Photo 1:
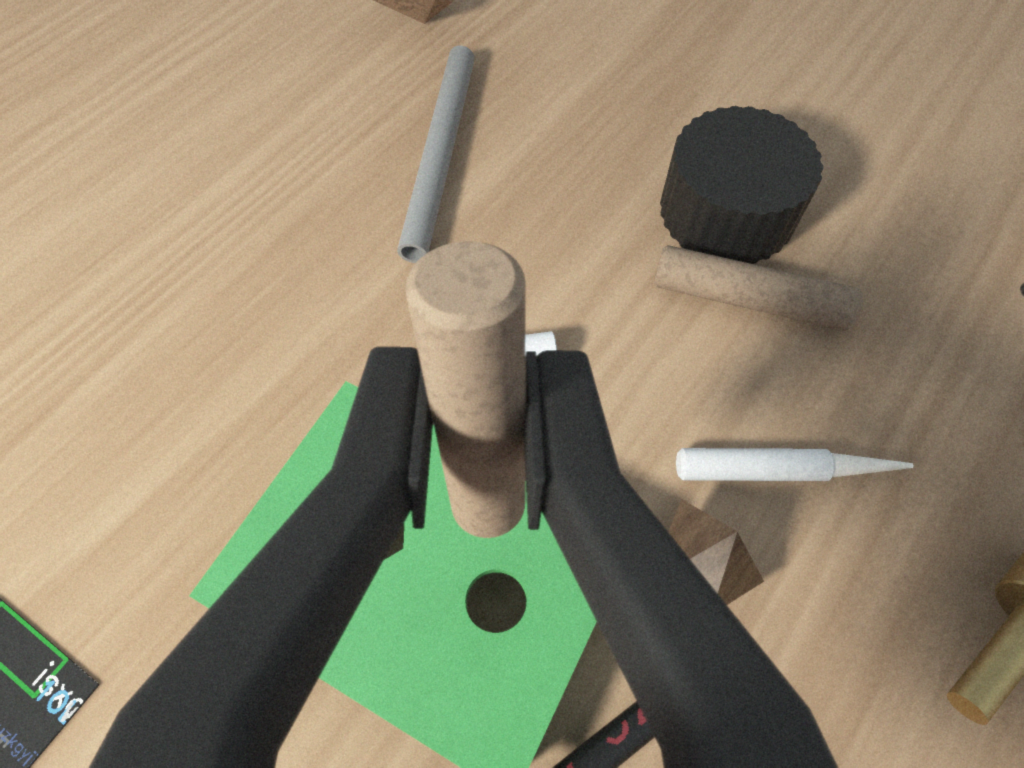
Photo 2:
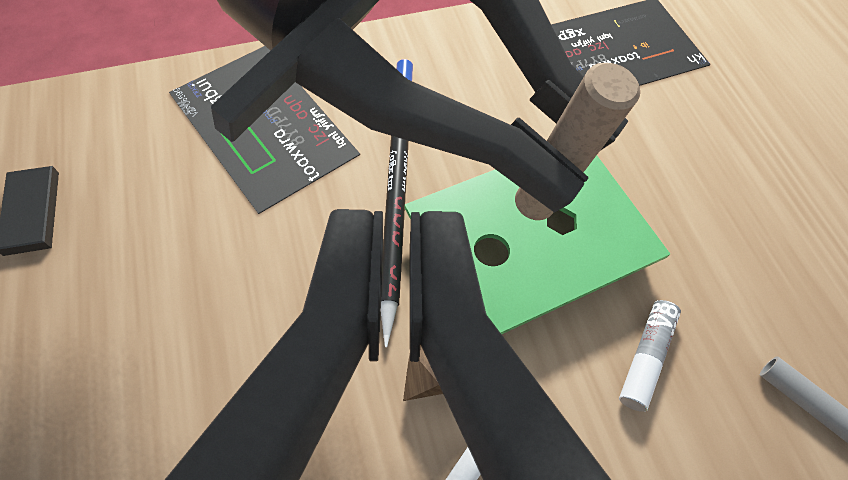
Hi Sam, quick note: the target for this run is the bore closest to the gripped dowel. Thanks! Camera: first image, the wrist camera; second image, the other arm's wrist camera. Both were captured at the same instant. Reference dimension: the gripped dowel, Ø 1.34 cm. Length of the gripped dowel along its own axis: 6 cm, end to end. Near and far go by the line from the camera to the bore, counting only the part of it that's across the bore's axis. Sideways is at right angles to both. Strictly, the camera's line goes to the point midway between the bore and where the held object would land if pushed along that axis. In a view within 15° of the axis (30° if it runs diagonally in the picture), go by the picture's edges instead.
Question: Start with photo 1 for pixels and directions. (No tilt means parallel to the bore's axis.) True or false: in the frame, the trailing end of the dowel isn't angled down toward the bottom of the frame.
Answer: True

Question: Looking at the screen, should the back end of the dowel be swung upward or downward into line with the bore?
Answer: downward

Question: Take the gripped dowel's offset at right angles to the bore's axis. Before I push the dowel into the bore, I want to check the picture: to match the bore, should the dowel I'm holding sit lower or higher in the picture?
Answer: lower

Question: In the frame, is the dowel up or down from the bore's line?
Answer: It's up from the line in the frame.

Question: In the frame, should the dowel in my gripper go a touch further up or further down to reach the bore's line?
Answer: down
